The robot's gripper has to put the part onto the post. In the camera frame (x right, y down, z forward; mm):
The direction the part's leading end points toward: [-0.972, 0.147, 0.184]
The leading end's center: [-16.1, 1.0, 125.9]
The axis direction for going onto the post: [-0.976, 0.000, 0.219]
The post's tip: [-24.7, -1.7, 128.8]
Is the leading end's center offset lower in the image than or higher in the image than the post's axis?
Lower

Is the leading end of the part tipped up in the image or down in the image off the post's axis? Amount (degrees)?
Down, 8 degrees

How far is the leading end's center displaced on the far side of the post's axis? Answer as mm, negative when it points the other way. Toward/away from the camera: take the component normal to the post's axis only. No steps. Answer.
-1.0

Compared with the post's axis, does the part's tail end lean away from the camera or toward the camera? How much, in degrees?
Away, 2 degrees
